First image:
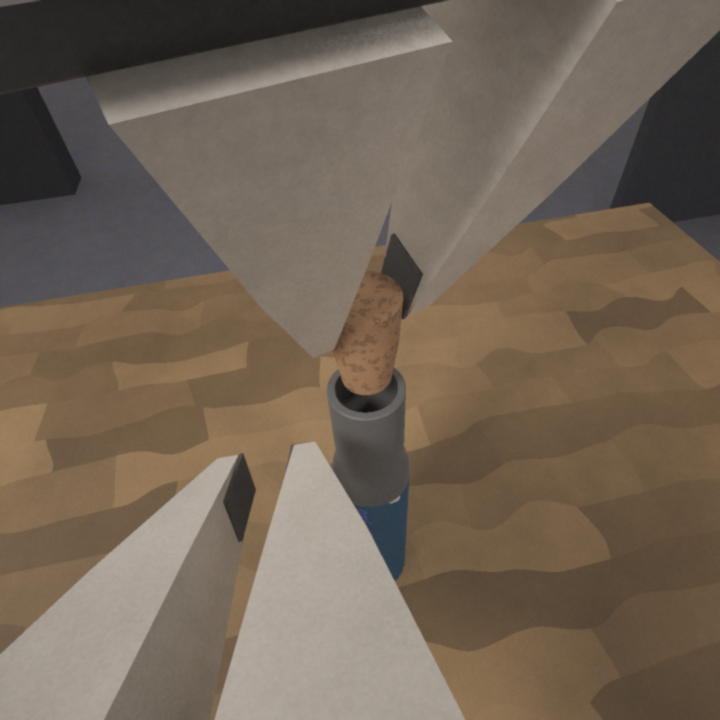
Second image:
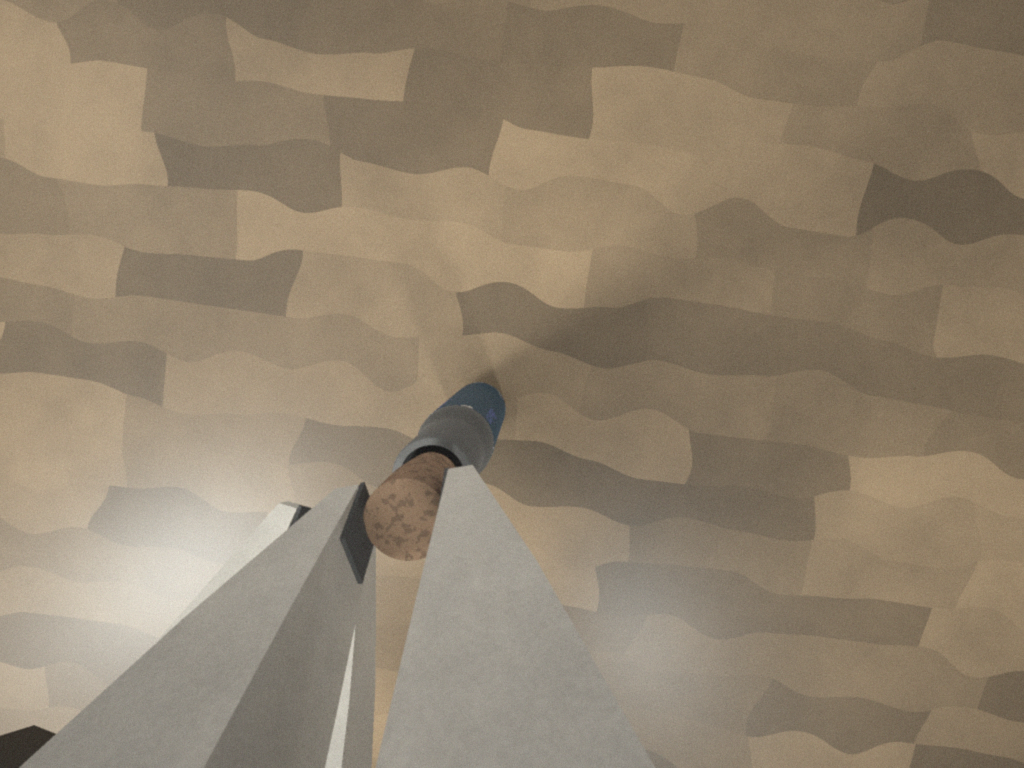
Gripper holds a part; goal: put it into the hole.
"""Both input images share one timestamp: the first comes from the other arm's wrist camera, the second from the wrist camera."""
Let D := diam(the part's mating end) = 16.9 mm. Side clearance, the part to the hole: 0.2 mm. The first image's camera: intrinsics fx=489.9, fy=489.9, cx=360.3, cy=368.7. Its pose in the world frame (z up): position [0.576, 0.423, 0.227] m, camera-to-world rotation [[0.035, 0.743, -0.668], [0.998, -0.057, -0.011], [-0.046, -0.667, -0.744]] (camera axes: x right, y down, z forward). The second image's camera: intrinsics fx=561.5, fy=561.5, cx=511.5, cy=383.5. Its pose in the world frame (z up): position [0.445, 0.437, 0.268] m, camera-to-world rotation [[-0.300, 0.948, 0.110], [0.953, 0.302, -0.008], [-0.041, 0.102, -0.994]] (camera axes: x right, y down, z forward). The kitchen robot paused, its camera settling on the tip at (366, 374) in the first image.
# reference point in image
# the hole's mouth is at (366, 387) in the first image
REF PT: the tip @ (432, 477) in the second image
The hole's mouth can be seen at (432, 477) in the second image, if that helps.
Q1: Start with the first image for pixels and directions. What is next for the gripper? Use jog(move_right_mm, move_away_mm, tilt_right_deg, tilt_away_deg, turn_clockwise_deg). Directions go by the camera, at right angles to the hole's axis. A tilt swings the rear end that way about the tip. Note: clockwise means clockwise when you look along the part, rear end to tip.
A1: jog(-0.3, -1.1, 0, 3, 0)
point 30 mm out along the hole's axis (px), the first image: (361, 302)
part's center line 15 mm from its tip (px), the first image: (364, 336)
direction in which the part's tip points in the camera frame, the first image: [0.04, 0.63, 0.78]
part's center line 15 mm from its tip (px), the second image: (419, 498)
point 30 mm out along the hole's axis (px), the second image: (406, 515)
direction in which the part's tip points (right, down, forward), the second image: [0.05, -0.15, 0.99]
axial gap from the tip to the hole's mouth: 4 mm
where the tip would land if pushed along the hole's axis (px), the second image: (434, 473)
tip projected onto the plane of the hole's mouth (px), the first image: (367, 384)

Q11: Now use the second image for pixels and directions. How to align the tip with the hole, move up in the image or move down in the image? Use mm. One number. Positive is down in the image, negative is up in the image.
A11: 1

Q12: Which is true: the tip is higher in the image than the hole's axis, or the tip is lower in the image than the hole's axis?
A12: higher
